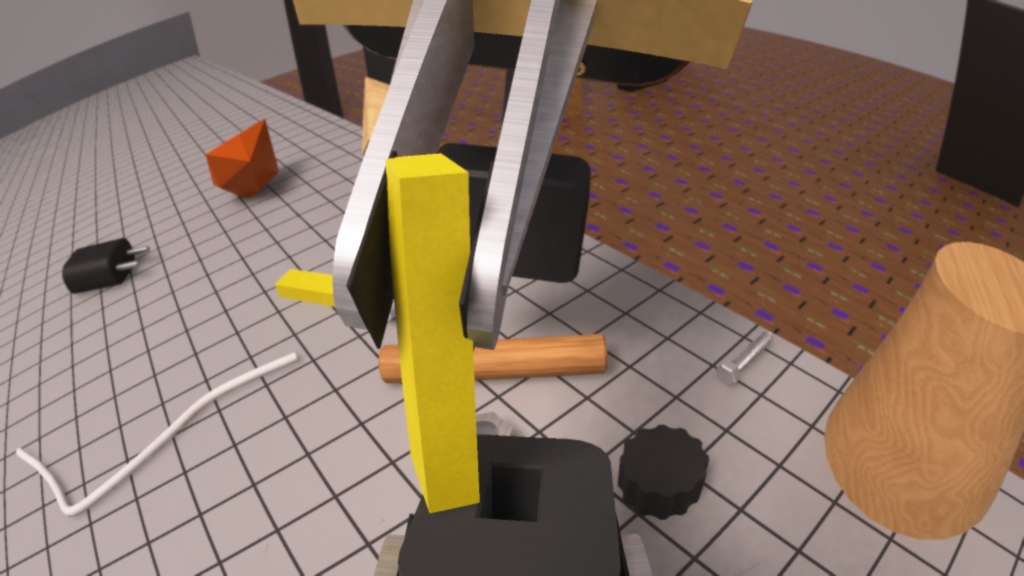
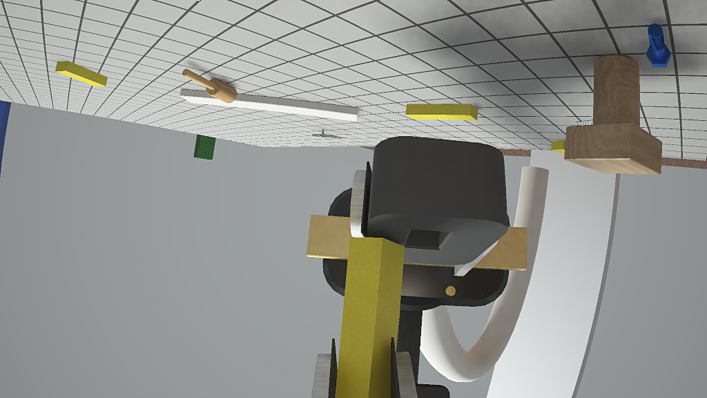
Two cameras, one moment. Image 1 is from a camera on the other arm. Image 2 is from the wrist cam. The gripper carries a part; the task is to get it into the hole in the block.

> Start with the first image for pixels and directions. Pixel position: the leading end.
[443, 479]
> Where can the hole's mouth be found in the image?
[512, 490]
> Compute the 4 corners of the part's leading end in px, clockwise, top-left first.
[411, 457], [455, 448], [479, 502], [429, 513]
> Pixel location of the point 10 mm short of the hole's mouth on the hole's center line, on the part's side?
[513, 440]
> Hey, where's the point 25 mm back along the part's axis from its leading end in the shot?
[433, 354]
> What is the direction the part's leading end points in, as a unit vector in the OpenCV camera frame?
[0.00, 0.92, 0.39]
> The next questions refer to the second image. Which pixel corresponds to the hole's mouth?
[426, 240]
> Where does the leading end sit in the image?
[378, 242]
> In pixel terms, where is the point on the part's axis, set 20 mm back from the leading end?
[371, 321]
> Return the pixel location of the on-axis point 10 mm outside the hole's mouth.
[424, 279]
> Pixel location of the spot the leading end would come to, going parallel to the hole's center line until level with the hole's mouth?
[379, 237]
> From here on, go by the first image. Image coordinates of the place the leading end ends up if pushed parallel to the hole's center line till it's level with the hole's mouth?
[443, 485]
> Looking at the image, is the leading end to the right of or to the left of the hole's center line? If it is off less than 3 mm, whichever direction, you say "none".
left
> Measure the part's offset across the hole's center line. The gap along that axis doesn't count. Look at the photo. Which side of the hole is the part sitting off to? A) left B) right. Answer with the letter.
A
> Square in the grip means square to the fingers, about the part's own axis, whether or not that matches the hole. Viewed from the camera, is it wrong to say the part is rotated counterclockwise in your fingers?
No
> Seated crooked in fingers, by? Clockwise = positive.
-25.8°
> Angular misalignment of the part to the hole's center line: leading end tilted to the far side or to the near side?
far side
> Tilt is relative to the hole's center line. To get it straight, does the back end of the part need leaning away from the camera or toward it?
Away from the camera
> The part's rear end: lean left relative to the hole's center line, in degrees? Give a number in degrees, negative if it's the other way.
1.1
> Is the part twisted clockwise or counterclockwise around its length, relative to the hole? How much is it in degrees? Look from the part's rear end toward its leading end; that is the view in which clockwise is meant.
25.2 deg counterclockwise
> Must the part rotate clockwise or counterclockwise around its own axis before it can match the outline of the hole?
clockwise
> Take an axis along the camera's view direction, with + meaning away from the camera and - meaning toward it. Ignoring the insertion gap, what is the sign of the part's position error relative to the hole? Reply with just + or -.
+
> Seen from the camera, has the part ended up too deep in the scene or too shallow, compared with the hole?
Too deep
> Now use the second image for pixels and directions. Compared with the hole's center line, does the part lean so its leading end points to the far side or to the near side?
near side
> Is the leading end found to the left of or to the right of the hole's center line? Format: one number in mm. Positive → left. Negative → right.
12
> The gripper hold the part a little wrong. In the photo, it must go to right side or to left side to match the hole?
Right side
